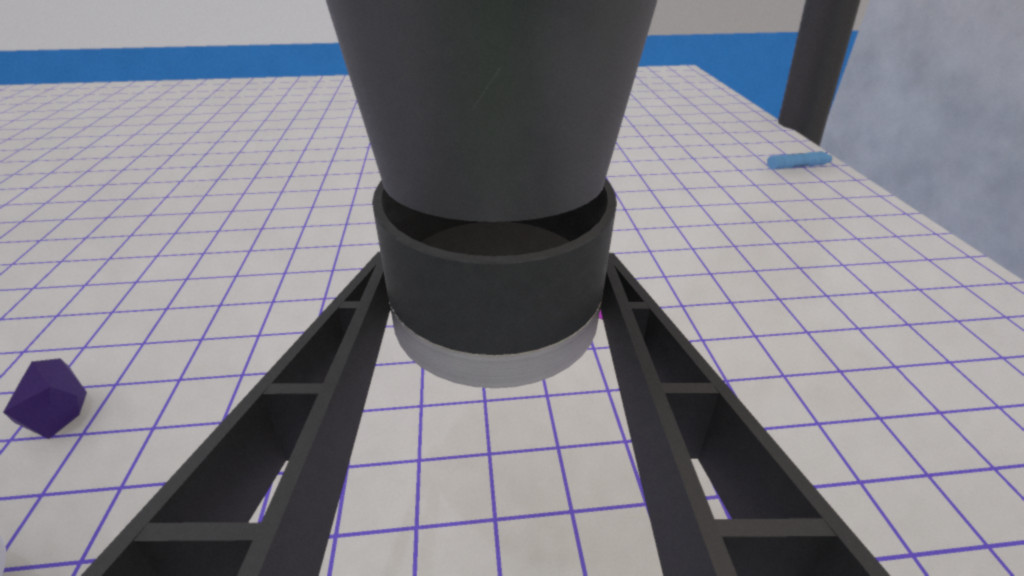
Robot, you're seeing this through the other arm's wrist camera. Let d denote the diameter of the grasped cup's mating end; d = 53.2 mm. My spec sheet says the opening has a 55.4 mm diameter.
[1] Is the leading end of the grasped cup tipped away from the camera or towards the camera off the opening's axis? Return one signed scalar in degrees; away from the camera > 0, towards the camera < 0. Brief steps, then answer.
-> If it were straight, the grasped cup would be seen about 63° from end-on
It's seen about 70° from end-on
Its rear end leans 70 - 63 = 7° away from the camera, so its leading end points towards the camera
Answer: -7
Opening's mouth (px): (495, 190)
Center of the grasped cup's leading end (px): (494, 174)
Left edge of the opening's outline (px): (382, 191)
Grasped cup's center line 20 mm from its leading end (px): (493, 88)
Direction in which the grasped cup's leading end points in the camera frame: [-0.01, 0.84, 0.54]
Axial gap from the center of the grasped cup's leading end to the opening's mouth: 4.0 mm
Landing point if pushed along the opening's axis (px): (494, 189)
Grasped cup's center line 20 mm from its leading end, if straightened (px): (493, 91)
